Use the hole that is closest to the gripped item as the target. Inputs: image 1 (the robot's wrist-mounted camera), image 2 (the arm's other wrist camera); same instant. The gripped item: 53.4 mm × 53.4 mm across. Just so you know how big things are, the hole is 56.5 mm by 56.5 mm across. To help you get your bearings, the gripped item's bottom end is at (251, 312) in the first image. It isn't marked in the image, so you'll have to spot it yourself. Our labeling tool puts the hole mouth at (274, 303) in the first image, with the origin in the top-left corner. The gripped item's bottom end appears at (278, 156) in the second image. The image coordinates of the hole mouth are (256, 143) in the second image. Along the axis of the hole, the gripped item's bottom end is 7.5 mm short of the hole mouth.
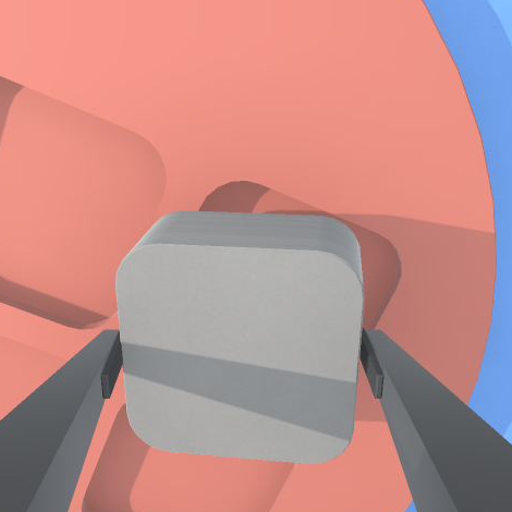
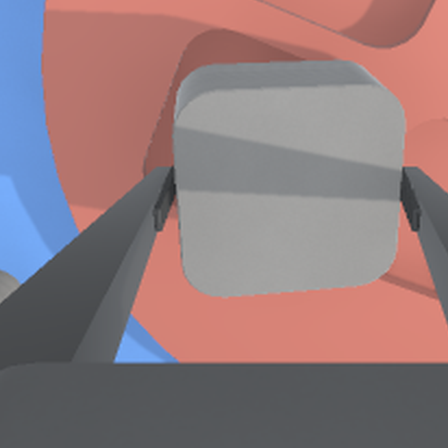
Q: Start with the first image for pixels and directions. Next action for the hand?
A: Swing the gripped item's back end 8° to the right, pivoting on its leading end. Roll it 23° clockwise, as seen from its back end. Shift the gripped item 6.4 mm to the right and 1.2 mm further from the camera. Then push it straight in.
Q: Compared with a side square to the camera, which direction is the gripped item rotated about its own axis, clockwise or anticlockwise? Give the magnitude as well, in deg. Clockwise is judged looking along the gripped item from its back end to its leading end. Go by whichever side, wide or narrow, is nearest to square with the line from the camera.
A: 15° anticlockwise
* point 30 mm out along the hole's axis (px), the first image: (280, 354)
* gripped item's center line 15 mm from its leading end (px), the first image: (243, 339)
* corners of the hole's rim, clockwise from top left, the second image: (196, 14), (388, 93), (307, 253), (132, 191)
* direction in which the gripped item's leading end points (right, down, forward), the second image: [-0.14, -0.34, 0.93]
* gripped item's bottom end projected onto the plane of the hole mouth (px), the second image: (278, 145)
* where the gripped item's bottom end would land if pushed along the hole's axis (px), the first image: (251, 301)
